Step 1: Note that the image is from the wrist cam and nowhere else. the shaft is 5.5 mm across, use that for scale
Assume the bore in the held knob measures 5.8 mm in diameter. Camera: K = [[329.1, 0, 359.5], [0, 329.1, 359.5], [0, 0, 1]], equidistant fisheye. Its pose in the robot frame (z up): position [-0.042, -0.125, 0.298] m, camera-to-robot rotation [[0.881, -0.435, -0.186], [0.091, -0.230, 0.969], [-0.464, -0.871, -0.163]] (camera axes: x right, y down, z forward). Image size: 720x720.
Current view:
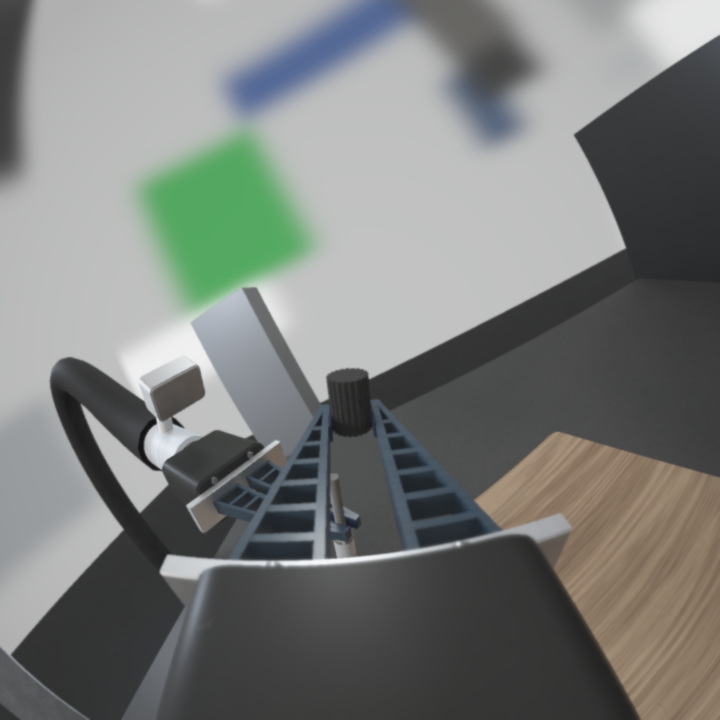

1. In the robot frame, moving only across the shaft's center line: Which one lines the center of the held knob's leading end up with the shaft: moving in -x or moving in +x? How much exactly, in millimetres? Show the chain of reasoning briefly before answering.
Move right ≈ -11.6 mm, along [0.90, 0.20, -0.38]
Move away from the camera ≈ 3.1 mm, along [-0.13, 0.97, 0.20]
x: -11.6 × 0.9 + 3.1 × -0.13 = -10.8 mm
Answer: -x, 10.8 mm

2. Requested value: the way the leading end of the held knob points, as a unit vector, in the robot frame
[-0.40, 0.08, -0.91]

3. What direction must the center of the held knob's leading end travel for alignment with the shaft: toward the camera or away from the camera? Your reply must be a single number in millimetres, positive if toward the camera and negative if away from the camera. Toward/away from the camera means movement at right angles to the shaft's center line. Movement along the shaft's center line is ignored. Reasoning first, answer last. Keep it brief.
Leading end at (352, 427), shaft at (332, 476)
Gap along the axis ≈ 28.7 mm
Pushed straight on, it lands at (357, 478)
Its miss has a component of 4.2 px toward the camera
Scale that way ≈ 1.34 px/mm
Offset = 4.2 / 1.34 = 3.1 mm
Answer: -3.1

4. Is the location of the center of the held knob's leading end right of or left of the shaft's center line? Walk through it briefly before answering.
Leading end at (352, 427), shaft at (332, 476)
Gap along the axis ≈ 28.7 mm
Pushed straight on, it lands at (357, 478)
Its miss has a component of 24.5 px right
Scale that way ≈ 2.11 px/mm
Offset = 24.5 / 2.11 = 11.6 mm
Answer: Right

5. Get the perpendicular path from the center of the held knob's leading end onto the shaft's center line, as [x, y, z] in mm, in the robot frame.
[-10.9, 0.7, 5.0]

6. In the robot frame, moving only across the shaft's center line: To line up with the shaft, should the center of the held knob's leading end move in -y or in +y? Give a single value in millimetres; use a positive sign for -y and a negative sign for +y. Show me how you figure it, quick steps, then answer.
Move right ≈ -11.6 mm, along [0.90, 0.20, -0.38]
Move away from the camera ≈ 3.1 mm, along [-0.13, 0.97, 0.20]
y: -11.6 × 0.2 + 3.1 × 0.97 = 0.7 mm
Answer: -0.7

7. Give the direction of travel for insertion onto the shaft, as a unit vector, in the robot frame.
[-0.40, 0.13, -0.91]
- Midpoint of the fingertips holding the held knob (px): (350, 409)
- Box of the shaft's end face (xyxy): [327, 473, 338, 480]
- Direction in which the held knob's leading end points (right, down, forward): [0.08, 0.95, 0.30]
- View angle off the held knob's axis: 61 degrees
